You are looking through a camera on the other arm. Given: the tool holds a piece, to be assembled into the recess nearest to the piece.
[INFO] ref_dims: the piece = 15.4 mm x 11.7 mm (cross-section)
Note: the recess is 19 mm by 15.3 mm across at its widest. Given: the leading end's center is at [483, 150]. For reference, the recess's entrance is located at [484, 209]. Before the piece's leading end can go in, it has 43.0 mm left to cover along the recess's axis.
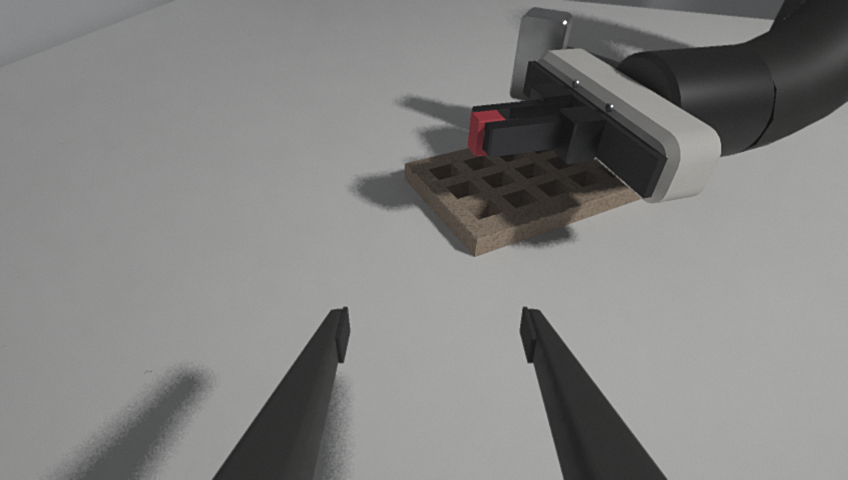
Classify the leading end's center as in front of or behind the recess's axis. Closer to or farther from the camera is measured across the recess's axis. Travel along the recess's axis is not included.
in front

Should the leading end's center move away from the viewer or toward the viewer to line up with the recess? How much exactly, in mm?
3.7 mm away

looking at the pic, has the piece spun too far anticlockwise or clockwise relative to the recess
clockwise

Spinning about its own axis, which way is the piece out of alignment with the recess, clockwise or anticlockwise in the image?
It's out clockwise.

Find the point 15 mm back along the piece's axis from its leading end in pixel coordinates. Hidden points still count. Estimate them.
[486, 125]

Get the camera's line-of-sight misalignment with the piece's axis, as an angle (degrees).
61

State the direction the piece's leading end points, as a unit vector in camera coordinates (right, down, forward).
[-0.04, 0.76, 0.65]

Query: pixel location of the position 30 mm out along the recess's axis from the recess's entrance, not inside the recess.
[490, 168]

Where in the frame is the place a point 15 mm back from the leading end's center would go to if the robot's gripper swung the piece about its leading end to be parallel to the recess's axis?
[486, 125]

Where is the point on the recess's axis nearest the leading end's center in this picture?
[493, 148]
